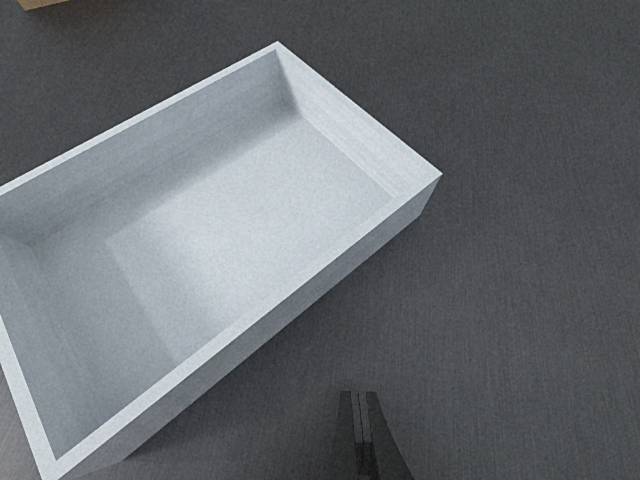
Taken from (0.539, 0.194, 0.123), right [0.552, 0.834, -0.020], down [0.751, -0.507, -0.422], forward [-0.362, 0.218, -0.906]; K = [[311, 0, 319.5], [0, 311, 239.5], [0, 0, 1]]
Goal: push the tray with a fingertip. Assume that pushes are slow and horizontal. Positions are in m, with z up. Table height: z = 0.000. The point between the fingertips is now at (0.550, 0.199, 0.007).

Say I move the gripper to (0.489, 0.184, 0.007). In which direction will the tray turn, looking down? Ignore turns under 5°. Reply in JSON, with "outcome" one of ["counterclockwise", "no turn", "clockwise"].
{"outcome": "clockwise"}
